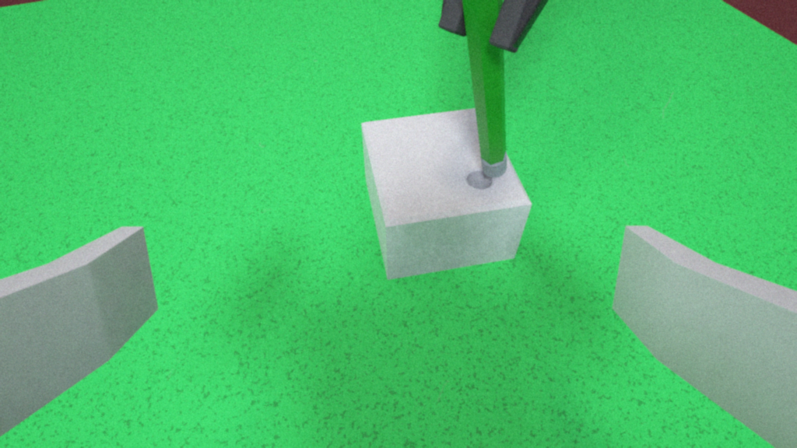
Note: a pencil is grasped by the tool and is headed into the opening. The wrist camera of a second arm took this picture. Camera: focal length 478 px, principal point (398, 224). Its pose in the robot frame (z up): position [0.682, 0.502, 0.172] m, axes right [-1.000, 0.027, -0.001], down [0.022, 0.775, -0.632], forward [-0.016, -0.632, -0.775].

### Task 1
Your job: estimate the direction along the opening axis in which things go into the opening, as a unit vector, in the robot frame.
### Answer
[0.00, 0.00, -1.00]
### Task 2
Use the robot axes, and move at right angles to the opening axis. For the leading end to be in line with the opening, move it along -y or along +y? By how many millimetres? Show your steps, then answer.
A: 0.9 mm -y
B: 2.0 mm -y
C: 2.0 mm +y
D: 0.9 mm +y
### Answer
Move right ≈ -4.7 mm, along [-0.96, 0.28, 0.00]
Move to the far side ≈ -3.5 mm, along [-0.28, -0.96, 0.00]
y: -4.7 × 0.28 + -3.5 × -0.96 = 2.0 mm
Answer: C
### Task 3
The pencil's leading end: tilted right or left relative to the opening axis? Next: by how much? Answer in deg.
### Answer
Right, 8°
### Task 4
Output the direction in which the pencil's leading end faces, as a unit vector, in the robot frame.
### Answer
[-0.22, -0.27, -0.94]
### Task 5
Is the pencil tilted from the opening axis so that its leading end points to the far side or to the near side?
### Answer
Far side
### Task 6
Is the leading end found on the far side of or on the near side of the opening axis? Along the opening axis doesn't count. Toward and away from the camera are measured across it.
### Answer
Far side
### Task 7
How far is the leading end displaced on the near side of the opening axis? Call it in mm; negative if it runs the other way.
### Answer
-3.5
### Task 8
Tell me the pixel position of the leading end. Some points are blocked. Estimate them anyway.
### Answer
(494, 168)
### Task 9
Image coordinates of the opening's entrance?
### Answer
(479, 178)
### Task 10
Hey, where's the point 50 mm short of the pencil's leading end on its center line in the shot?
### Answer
(488, 86)
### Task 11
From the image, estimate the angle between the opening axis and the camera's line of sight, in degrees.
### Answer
45°
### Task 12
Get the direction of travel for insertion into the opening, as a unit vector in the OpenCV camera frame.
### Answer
[0.00, 0.63, 0.78]
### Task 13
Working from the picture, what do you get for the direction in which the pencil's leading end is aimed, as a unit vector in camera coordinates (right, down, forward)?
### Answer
[0.21, 0.38, 0.90]
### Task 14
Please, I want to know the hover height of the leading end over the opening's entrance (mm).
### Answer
3.4 mm
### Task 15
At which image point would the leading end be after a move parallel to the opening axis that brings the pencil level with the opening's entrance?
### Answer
(493, 174)
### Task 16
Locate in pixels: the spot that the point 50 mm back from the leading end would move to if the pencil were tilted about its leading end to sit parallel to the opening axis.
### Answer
(519, 51)
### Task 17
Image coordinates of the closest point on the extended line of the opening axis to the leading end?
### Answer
(481, 172)
